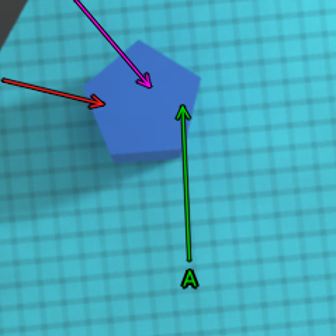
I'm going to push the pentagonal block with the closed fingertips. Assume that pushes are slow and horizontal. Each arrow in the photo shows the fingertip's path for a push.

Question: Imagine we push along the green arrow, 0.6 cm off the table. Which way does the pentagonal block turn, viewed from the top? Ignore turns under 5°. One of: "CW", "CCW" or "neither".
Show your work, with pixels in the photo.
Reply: The push goes from (189, 260) to (182, 106).
In the photo, it goes mostly up.
The center of mass is at (143, 109). Projected to the push's height, it's at (143, 114).
The push's line passes right of the center of mass.
Pushing up, right of the center of mass, turns it counterclockwise.
Answer: CCW
